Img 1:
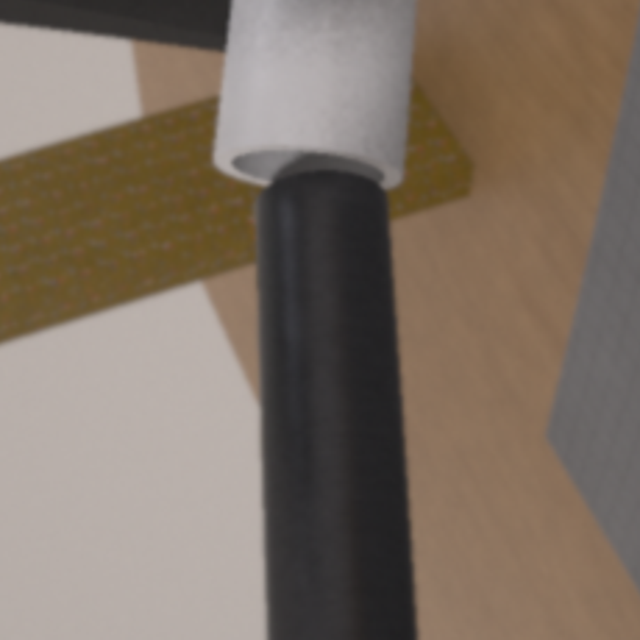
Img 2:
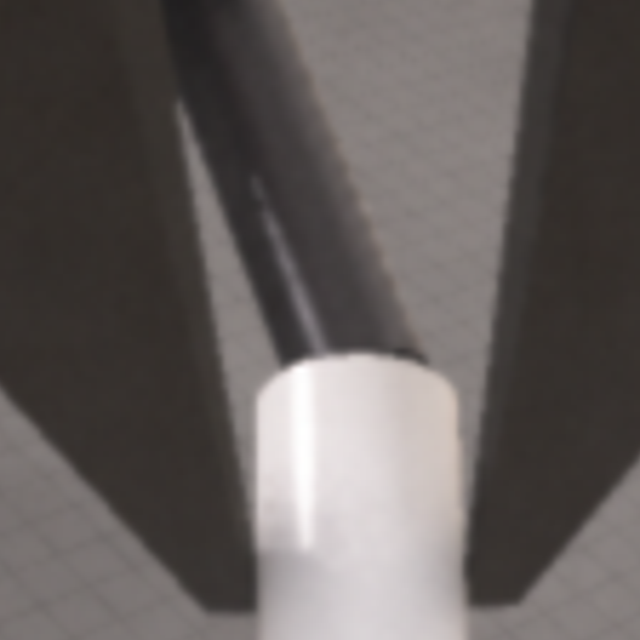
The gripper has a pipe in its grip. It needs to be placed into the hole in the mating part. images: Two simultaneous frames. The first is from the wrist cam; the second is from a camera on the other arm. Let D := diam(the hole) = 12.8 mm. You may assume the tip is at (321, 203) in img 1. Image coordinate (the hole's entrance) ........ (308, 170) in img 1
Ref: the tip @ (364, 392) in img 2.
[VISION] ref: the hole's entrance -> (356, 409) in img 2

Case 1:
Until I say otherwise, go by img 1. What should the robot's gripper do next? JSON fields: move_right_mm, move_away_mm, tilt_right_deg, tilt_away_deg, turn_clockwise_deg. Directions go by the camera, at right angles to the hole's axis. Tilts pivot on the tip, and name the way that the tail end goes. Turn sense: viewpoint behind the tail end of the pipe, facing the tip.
{"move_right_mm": -1.4, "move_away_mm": -1.2, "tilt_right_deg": -7, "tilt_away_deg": 17, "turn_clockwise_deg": 0}
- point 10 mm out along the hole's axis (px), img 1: (296, 290)
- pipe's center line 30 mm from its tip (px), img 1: (338, 559)
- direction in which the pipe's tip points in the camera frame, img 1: [-0.04, -0.91, 0.42]
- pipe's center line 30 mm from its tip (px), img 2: (245, 87)
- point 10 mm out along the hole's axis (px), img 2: (353, 294)
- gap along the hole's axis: 2 mm
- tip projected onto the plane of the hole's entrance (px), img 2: (365, 420)
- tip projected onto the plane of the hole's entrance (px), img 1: (324, 175)
